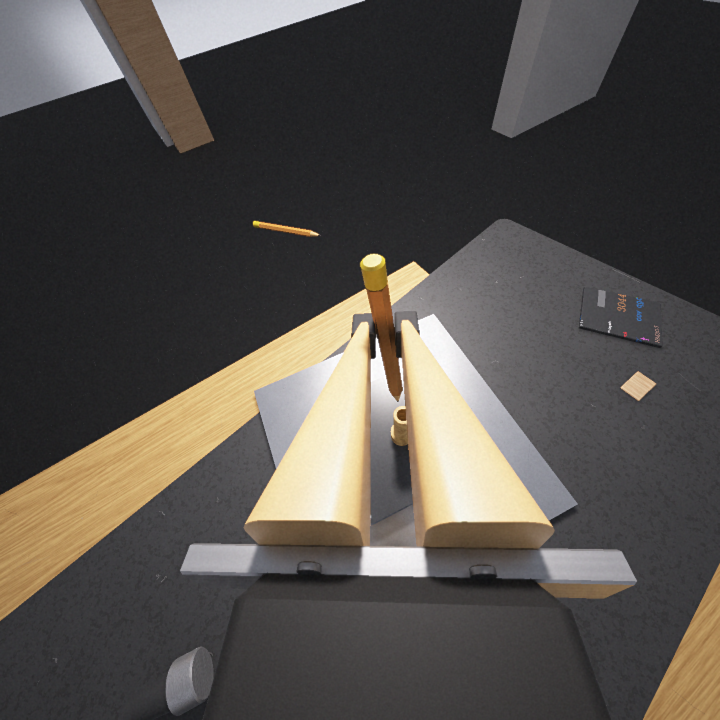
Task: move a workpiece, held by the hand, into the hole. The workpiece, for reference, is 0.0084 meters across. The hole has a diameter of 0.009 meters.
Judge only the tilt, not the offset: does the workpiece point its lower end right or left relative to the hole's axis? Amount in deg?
6° right
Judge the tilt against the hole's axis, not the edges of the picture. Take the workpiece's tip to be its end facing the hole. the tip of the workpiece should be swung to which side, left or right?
left
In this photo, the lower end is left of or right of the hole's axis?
Left
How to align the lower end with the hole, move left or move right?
Right
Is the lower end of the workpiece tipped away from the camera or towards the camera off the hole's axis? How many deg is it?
3° towards
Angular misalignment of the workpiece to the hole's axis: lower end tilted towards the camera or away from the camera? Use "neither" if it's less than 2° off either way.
Towards
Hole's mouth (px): (403, 414)
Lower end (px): (398, 401)
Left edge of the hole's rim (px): (396, 414)
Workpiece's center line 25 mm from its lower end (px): (394, 381)
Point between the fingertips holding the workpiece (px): (384, 325)
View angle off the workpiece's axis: 26°
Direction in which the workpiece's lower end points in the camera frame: [0.18, 0.55, 0.82]
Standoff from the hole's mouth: 25.5 mm
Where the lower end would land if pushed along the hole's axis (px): (397, 416)
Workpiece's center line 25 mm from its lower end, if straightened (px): (398, 383)
